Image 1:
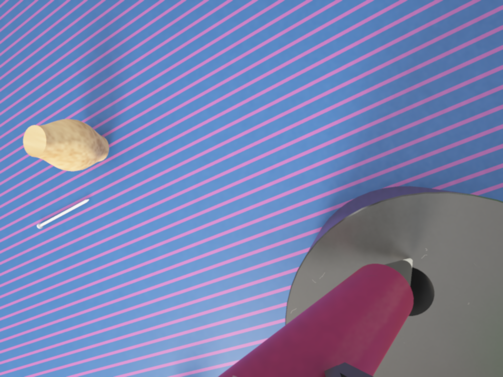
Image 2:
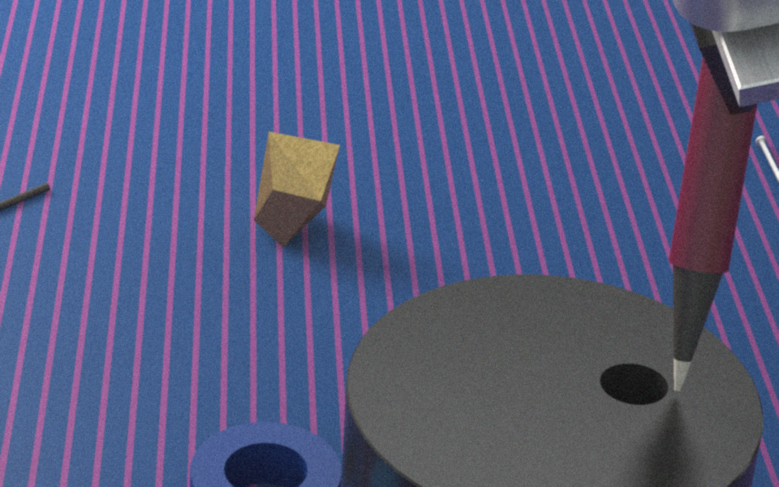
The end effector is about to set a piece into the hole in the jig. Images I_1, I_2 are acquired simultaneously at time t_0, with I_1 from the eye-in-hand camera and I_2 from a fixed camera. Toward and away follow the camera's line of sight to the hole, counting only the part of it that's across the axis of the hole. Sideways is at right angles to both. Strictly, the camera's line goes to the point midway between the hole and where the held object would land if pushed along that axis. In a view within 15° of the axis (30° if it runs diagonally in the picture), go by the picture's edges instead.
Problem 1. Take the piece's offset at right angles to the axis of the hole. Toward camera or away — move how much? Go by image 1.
9 mm away from the camera.
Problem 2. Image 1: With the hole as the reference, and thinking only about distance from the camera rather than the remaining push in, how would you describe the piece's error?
Closer to the camera than the target
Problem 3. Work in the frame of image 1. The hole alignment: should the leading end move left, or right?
Left
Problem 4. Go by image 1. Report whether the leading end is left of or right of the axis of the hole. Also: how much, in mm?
Right, 6 mm
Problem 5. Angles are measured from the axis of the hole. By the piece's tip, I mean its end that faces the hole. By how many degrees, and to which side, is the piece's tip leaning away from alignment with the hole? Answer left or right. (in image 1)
19 degrees, right
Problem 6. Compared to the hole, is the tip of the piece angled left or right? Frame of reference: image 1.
Right.
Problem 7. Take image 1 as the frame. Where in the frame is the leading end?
(410, 260)
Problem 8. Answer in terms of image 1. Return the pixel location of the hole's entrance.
(405, 291)
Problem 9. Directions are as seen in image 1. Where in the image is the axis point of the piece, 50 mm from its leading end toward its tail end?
(353, 322)
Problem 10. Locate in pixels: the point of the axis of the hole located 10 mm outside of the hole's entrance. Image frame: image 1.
(411, 302)
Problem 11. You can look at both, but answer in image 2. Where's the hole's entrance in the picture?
(634, 383)
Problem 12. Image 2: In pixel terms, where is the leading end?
(677, 390)
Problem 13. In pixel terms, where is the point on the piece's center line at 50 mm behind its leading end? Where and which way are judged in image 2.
(710, 194)
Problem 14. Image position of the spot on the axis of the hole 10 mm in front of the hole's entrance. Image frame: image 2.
(638, 351)
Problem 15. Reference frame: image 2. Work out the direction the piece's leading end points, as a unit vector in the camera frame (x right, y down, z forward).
[-0.13, 0.97, 0.21]
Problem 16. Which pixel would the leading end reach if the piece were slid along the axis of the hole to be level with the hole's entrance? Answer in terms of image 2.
(676, 396)
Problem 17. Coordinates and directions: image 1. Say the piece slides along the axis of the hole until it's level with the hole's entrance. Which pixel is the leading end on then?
(409, 259)
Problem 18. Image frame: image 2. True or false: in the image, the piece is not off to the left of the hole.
True
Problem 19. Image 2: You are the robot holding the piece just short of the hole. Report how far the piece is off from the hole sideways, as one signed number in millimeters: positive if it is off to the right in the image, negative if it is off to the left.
+11 mm
